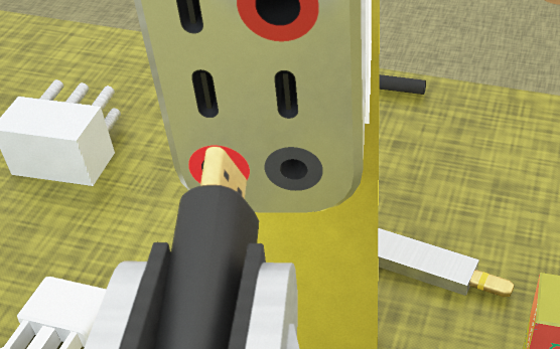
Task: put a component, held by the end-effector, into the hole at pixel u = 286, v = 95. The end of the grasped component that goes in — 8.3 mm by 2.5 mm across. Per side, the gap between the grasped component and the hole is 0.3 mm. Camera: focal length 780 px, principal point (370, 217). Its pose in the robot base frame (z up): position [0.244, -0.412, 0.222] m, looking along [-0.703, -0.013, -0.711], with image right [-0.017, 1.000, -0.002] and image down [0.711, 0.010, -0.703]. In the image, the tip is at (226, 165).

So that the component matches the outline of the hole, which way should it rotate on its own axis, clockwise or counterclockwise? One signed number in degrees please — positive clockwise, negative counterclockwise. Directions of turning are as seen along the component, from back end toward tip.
18

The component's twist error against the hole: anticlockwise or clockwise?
The twist error is anticlockwise.

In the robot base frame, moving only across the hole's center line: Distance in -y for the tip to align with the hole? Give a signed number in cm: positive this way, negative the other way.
-0.54

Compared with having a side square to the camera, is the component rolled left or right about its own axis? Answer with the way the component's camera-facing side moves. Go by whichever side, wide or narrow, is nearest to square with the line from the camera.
Left
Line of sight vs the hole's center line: 37°

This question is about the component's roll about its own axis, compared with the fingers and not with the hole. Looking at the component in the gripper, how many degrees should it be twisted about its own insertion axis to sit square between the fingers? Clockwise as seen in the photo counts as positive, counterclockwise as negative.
18°

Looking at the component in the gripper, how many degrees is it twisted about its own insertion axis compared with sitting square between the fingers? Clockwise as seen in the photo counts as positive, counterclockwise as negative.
-18°
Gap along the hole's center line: 2.10 cm
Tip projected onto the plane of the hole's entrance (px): (247, 71)
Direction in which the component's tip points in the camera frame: [0.00, -0.82, 0.58]
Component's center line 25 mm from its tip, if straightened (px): (192, 321)

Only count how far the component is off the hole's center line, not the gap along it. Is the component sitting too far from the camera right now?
No

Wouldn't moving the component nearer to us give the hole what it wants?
No

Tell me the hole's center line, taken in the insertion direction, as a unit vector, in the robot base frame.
[-1.00, 0.00, 0.00]

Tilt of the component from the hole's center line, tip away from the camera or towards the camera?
Towards

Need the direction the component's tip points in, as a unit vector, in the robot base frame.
[-0.99, -0.01, 0.17]

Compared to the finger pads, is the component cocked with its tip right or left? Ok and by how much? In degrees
Left, 1°
